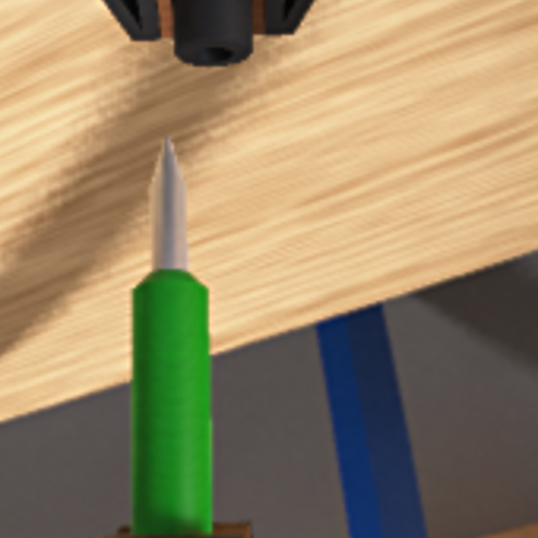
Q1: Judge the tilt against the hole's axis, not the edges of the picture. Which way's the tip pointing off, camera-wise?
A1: Away from the camera.
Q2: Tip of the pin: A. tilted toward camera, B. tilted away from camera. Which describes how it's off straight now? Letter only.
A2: B
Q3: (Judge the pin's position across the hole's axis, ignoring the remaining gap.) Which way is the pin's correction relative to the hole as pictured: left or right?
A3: Right
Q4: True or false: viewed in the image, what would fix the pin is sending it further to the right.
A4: True
